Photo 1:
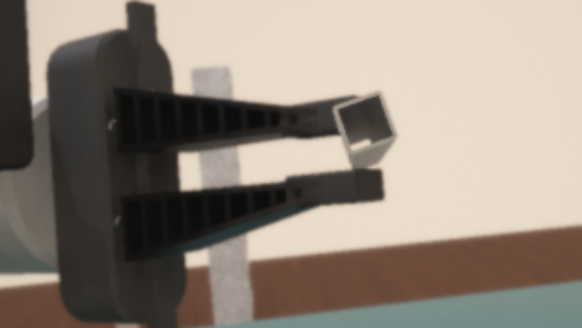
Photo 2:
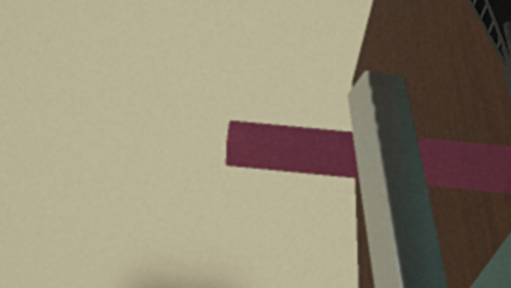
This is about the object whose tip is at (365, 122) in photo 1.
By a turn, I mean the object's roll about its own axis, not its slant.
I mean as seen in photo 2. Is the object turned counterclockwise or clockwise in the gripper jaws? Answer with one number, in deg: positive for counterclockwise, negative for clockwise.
-15
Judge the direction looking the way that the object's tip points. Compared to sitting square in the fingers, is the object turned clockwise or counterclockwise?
Clockwise
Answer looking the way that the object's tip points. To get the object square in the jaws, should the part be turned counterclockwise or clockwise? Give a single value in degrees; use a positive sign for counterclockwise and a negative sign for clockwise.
15
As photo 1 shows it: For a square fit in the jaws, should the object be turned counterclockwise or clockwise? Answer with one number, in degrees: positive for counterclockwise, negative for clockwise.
-15
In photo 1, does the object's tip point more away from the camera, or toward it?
Toward
